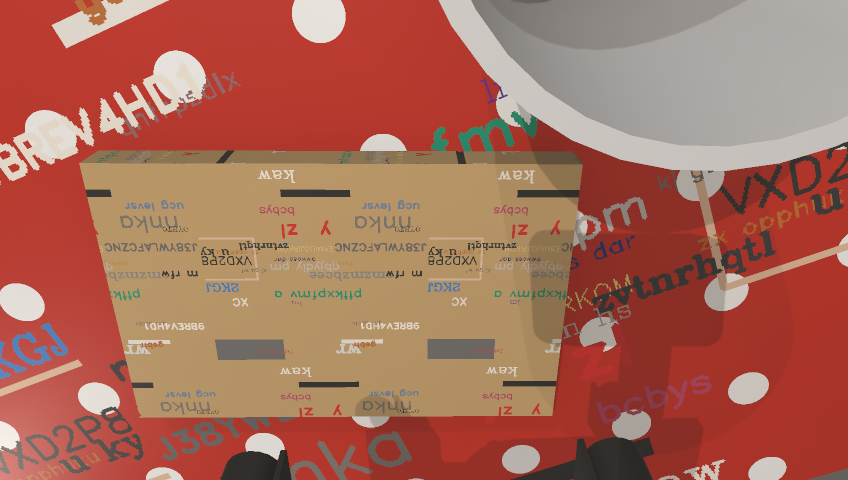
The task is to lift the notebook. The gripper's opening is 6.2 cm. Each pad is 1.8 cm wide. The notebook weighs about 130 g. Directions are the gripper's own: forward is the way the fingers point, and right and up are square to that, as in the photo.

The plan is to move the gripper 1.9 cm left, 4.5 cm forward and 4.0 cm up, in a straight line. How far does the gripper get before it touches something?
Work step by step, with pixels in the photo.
Path of the gripper's tip: (433, 474) to (348, 227)
Height above the table: 8.3 cm to 3.8 cm
Nothing is in the way.
Answer: All the way

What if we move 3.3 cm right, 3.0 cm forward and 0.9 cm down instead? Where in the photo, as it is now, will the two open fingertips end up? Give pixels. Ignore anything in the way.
(438, 414) and (668, 405)

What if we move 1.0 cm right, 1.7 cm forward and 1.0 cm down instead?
(348, 456) and (595, 447)

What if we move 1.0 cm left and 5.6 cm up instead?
(196, 251) and (538, 238)

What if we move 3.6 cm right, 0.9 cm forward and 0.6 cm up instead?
(454, 426) and (726, 415)

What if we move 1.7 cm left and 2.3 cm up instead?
(194, 400) and (497, 389)

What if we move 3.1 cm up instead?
(273, 366) and (584, 354)

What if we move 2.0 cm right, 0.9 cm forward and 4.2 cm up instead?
(372, 289) and (676, 278)
